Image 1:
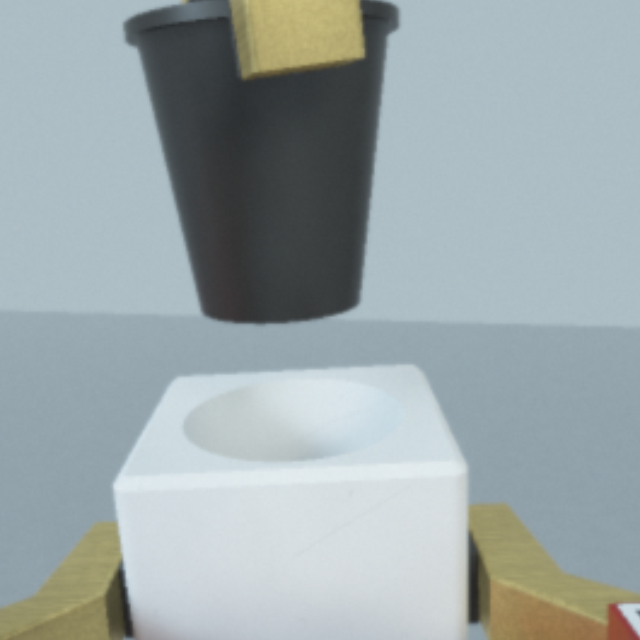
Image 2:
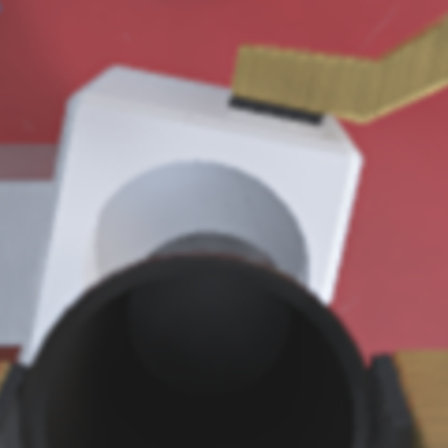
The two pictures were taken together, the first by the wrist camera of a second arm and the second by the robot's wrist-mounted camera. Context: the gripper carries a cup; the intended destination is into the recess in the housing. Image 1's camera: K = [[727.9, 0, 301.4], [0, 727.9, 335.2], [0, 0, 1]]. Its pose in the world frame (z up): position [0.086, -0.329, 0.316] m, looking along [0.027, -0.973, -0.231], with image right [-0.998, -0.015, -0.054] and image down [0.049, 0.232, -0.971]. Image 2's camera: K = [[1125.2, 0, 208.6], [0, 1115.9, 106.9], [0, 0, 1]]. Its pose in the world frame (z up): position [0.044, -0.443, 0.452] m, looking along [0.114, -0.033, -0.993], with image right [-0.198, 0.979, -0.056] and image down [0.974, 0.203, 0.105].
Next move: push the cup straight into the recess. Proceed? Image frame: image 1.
Yes. It's lined up and straight, so push it straight in.

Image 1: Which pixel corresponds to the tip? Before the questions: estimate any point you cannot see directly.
(280, 304)

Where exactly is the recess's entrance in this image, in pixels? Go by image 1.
(293, 414)

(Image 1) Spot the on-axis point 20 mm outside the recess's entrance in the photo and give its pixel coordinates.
(285, 298)

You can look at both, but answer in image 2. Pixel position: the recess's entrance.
(195, 272)

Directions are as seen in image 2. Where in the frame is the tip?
(208, 316)

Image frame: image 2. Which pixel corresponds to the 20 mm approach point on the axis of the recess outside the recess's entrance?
(190, 309)

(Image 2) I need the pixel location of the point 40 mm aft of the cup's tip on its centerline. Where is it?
(199, 426)

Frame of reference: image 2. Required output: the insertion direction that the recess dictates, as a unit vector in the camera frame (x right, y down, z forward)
[0.02, -0.12, 0.99]

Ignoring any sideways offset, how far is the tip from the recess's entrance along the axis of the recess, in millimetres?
19.7 mm

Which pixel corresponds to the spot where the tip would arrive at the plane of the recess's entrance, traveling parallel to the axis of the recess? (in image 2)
(211, 279)

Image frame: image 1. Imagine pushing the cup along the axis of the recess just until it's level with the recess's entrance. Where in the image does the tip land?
(289, 420)

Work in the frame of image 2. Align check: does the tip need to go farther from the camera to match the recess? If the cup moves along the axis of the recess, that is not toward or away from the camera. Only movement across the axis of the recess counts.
no

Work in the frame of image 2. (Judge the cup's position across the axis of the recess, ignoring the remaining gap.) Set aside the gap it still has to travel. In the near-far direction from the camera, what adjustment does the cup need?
Move it nearer the camera.
